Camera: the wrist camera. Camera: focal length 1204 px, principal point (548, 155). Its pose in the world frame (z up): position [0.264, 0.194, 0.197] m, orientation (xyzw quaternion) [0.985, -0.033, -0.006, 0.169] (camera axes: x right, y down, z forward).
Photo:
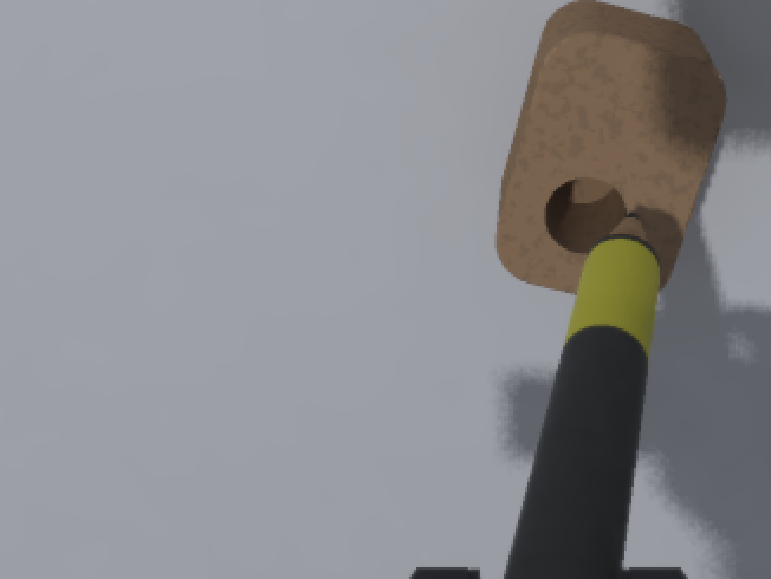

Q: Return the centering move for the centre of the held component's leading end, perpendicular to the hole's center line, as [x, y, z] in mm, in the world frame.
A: [-7.1, -2.6, 0.0]
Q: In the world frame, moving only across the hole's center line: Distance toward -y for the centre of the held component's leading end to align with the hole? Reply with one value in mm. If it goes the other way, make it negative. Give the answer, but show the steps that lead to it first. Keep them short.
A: Move to the right ≈ -7.2 mm, along [1.00, 0.06, 0.00]
Move further from the camera ≈ 2.2 mm, along [0.06, -1.00, 0.00]
y: -7.2 × 0.06 + 2.2 × -1.0 = -2.6 mm
So: 2.6
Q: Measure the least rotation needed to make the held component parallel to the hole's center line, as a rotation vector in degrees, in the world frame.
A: [-2, 8, 0]
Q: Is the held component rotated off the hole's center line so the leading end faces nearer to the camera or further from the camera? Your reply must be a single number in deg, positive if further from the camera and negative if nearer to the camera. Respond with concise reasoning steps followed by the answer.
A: If it were straight, the held component would be seen about 23° from end-on
It's seen about 25° from end-on
Its rear end leans 25 - 23 = 2° further from the camera, so its leading end points nearer to the camera
So: -2
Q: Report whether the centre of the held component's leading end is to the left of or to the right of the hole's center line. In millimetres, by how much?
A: 7.2 mm right
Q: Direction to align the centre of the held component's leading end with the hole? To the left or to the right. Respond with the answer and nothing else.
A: left
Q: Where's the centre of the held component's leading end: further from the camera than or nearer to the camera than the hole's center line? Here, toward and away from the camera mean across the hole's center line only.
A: nearer
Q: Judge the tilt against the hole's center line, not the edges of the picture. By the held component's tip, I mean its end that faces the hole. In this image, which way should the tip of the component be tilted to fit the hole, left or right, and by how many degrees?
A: Left, 9 degrees
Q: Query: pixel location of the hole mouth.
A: (585, 216)
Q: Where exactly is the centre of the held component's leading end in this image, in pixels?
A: (633, 214)
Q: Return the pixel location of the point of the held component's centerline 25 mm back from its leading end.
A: (617, 293)
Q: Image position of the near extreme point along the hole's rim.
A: (580, 177)
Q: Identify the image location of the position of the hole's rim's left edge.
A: (544, 220)
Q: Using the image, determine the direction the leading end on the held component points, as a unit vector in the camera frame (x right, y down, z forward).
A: [0.14, -0.37, 0.92]
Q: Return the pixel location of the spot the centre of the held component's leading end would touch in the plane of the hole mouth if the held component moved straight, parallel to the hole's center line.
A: (630, 197)
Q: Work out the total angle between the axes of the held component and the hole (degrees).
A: 9
